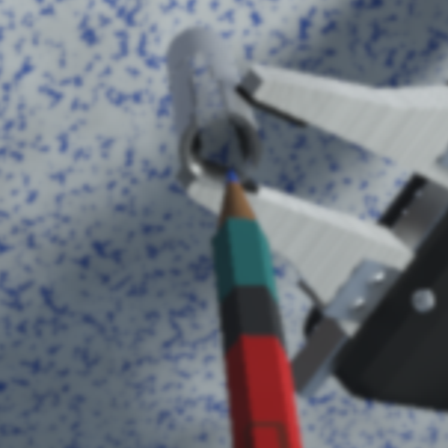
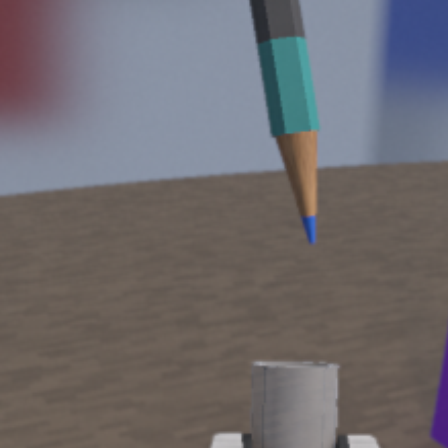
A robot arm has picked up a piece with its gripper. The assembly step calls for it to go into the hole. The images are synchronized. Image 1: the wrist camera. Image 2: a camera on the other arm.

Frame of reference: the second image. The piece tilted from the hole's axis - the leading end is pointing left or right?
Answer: Right
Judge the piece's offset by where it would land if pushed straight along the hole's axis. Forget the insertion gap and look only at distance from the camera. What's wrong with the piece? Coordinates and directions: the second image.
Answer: Too far from the camera.
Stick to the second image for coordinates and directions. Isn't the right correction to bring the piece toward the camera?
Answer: Yes
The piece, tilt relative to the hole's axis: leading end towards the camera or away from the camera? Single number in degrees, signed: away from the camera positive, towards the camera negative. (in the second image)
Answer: 8
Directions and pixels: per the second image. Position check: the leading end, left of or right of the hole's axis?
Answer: Right
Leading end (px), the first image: [230, 172]
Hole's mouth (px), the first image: [220, 150]
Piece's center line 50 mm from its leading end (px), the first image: [257, 368]
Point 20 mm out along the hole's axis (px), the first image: [229, 188]
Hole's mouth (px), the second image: [295, 364]
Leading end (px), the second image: [311, 243]
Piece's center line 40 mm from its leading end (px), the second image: [278, 22]
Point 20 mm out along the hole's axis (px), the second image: [297, 250]
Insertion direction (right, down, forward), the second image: [-0.02, 1.00, 0.07]
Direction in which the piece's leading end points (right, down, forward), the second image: [0.15, 0.97, 0.18]
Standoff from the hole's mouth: 21.4 mm
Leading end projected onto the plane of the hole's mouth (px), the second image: [309, 363]
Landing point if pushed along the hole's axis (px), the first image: [220, 133]
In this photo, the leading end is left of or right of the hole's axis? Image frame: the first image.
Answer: Right
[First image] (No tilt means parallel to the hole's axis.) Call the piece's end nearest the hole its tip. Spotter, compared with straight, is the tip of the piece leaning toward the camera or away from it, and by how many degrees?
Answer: Toward the camera, 11°
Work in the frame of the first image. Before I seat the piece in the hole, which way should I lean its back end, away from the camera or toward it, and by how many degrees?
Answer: Toward the camera, by 11 degrees.
